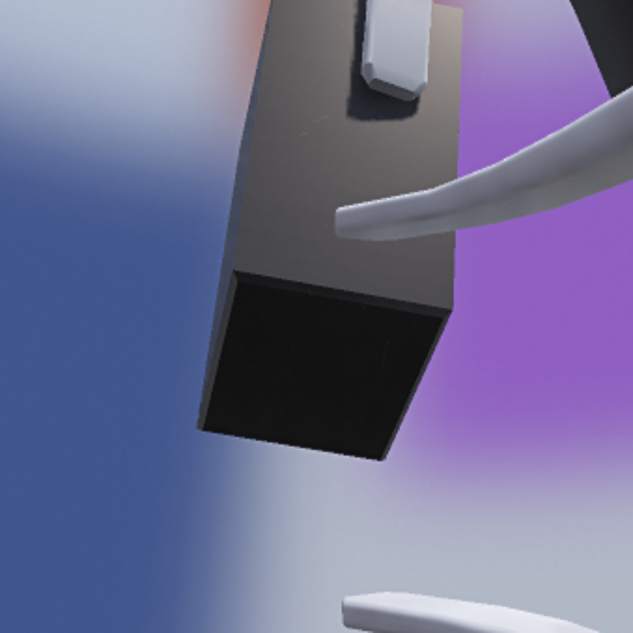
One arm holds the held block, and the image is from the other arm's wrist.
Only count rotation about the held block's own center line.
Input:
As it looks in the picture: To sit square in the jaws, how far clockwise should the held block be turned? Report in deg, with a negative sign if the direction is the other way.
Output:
11
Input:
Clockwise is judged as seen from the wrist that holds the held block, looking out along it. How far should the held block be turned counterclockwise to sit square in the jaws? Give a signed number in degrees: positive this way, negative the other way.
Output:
11
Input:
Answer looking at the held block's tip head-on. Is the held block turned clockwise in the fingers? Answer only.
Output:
no
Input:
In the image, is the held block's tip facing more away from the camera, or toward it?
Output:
toward
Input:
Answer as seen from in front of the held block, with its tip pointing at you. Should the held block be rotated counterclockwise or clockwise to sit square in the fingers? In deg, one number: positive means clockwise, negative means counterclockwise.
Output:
11
